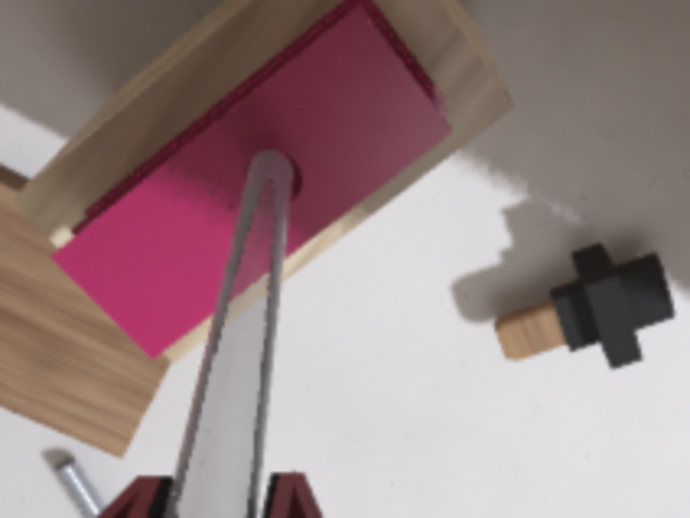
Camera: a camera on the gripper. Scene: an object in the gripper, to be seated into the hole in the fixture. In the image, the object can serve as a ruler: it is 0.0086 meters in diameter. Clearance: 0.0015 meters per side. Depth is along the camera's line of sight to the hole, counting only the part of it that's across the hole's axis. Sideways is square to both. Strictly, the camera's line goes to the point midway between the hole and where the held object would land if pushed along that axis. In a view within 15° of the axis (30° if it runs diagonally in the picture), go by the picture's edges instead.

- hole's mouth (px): (273, 179)
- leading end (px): (271, 171)
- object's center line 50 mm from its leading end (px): (257, 248)
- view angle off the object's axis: 14 degrees
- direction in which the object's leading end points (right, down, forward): [-0.13, -0.46, 0.88]
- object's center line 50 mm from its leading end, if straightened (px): (245, 256)
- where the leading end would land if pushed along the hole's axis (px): (272, 168)

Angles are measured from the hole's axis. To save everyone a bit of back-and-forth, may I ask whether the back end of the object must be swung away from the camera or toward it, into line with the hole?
Away

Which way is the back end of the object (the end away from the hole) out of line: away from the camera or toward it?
Toward it

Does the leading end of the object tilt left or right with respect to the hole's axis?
left

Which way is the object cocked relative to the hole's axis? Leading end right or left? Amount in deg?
left, 2 degrees

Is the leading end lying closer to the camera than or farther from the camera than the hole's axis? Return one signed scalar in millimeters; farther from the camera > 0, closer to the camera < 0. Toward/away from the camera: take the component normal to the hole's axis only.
-2.2
